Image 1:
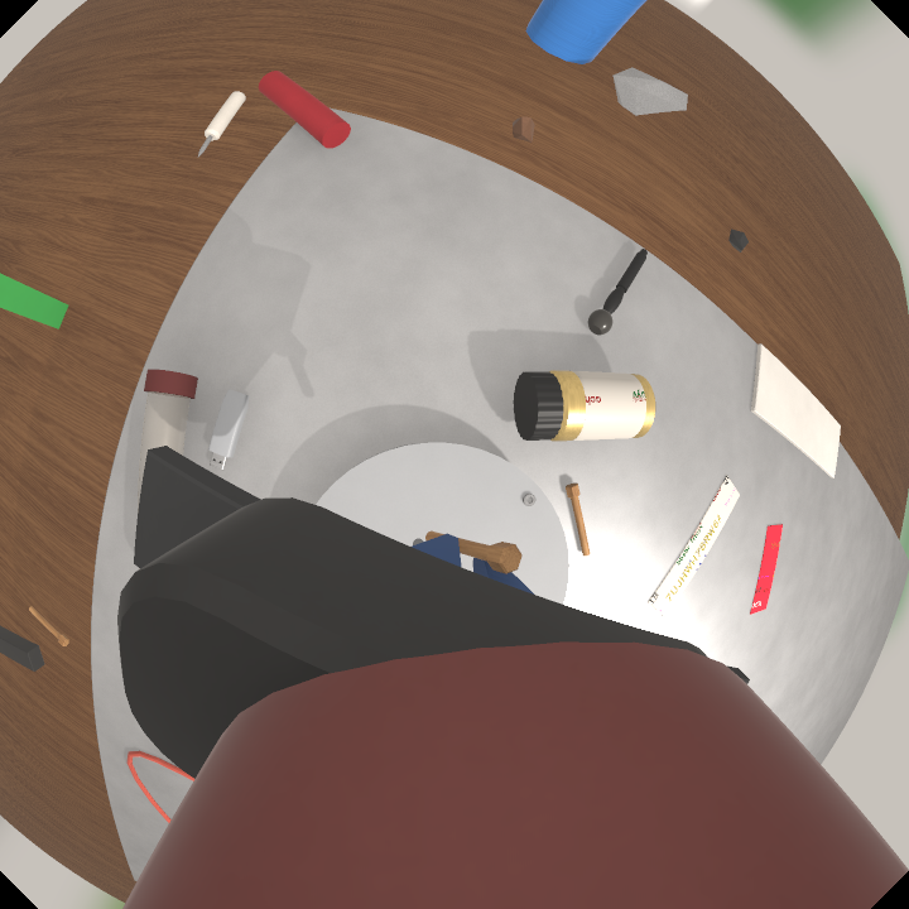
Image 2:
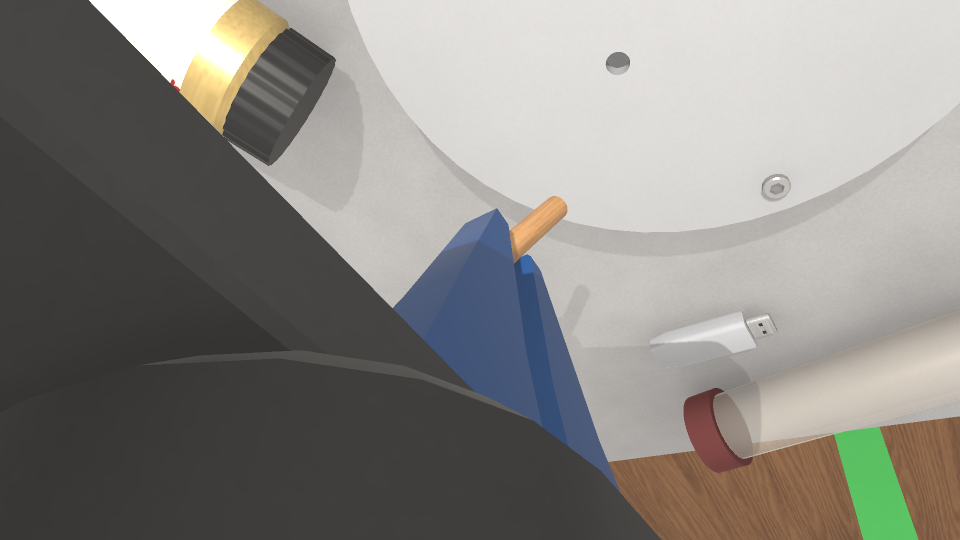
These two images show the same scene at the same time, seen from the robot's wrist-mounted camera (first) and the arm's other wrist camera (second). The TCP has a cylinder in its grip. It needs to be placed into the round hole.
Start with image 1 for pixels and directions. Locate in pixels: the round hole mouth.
(418, 544)

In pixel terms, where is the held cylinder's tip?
(431, 537)

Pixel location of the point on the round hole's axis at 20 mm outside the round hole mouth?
(423, 557)

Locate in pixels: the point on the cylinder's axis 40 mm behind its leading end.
(511, 559)

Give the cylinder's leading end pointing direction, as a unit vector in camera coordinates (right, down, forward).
[-0.53, 0.05, 0.84]

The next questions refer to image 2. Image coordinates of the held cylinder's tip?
(556, 207)

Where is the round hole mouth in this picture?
(617, 63)

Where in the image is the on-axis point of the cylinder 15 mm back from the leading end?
(515, 243)

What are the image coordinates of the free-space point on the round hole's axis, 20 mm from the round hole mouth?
(615, 107)

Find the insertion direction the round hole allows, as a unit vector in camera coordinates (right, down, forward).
[0.19, -0.66, 0.73]

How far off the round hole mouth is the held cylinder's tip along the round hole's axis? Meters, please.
0.039 m

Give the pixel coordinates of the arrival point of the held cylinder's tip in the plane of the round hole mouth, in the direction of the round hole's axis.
(573, 103)

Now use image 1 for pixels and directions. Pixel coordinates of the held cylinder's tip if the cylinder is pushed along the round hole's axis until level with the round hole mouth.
(419, 515)

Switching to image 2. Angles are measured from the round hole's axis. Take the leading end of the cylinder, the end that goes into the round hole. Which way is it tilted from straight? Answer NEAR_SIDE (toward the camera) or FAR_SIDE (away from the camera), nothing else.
FAR_SIDE

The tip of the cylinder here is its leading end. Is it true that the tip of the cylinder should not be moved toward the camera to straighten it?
No

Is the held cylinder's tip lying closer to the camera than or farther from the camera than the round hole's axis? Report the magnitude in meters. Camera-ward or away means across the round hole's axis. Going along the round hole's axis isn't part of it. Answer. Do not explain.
Farther, 0.010 m

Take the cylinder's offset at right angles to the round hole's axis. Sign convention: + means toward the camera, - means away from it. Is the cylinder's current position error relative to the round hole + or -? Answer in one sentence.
The error is -.

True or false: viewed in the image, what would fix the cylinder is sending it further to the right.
True

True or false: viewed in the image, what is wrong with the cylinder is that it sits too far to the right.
False

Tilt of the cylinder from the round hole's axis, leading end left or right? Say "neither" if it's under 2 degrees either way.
Right

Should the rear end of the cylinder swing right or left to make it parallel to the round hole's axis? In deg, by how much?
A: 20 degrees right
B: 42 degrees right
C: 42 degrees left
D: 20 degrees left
A

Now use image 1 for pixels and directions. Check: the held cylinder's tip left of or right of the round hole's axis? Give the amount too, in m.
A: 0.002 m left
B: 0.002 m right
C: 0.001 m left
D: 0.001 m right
D

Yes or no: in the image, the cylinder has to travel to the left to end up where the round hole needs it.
Yes

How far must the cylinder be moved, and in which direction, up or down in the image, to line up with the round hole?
13 mm down

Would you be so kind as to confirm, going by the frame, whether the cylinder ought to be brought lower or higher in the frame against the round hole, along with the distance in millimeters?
Lower, 13 mm
